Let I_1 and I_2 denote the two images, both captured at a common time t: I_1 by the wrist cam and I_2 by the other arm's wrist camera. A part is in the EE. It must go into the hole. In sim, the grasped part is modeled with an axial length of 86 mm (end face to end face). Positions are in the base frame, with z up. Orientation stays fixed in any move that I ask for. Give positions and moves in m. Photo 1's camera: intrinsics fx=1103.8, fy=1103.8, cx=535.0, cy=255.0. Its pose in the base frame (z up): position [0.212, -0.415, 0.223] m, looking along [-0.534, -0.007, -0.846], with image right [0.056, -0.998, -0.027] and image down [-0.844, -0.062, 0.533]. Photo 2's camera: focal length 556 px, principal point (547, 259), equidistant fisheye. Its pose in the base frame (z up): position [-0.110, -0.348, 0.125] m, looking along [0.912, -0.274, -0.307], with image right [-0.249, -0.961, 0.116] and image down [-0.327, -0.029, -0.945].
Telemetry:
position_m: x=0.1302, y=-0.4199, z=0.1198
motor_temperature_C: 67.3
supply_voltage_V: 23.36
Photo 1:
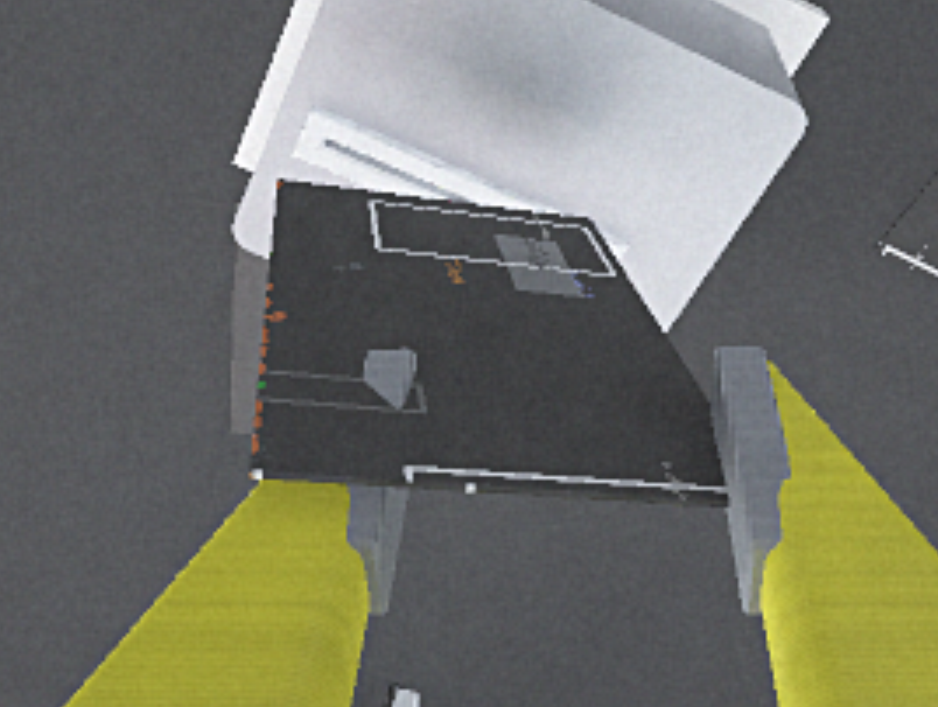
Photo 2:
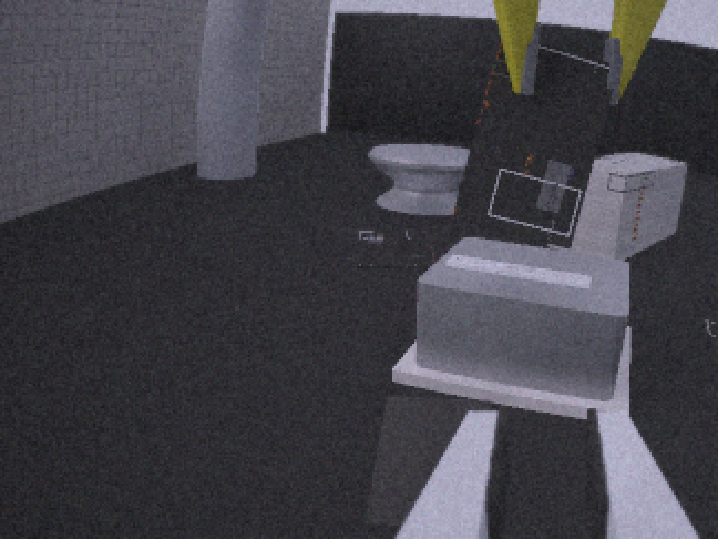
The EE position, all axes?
x=0.1302, y=-0.4199, z=0.1198
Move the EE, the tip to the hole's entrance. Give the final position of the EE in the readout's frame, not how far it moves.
x=0.1226, y=-0.4231, z=0.1068
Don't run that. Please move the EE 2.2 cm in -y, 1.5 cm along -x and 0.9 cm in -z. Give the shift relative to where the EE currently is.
x=-0.0150, y=-0.0220, z=-0.0090
